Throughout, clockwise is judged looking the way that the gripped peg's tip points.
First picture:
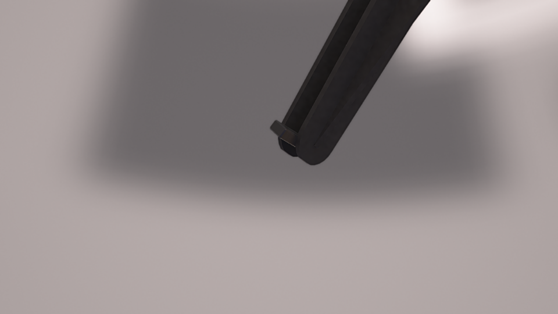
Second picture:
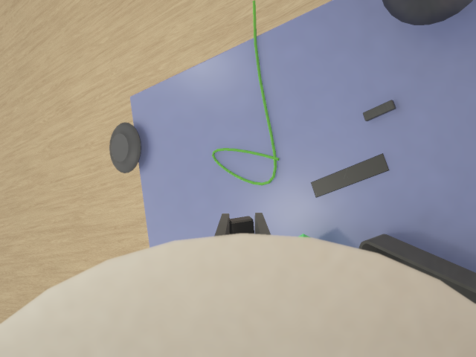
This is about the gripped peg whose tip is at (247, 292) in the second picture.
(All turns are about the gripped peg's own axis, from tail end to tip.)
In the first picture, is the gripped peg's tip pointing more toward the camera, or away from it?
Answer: Toward
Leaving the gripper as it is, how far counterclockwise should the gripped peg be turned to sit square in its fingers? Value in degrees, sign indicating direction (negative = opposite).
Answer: -13.4
